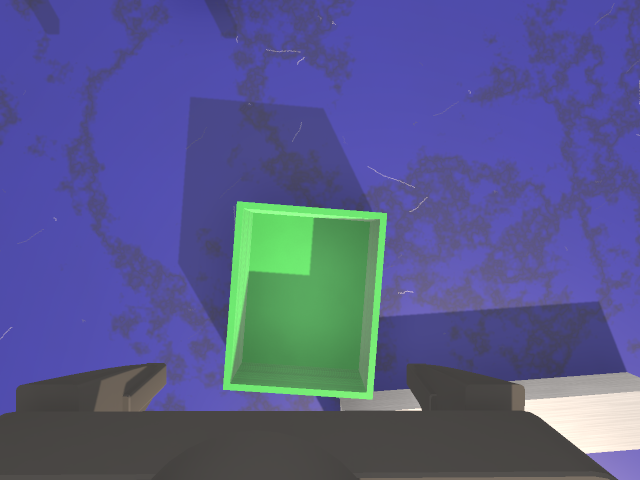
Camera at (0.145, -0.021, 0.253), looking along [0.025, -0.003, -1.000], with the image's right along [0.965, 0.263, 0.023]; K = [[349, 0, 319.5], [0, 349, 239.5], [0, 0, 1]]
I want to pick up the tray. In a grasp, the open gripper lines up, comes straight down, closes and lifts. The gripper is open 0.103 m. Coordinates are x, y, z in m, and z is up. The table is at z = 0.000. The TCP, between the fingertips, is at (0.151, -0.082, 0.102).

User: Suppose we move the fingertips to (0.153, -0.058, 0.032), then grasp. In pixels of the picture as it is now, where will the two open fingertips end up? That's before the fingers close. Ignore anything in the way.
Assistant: (227, 295) and (390, 295)

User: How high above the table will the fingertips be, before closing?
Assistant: 0.032 m

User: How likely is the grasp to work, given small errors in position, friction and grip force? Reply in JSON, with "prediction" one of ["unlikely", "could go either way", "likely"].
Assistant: {"prediction": "likely"}

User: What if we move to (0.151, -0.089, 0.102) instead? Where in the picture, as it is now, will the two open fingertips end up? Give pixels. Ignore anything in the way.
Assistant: (162, 390) and (401, 390)

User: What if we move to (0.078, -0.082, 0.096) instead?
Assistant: (10, 326) and (245, 327)

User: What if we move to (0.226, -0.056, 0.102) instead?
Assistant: (351, 362) and (584, 362)

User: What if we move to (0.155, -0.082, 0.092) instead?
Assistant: (184, 367) and (408, 367)
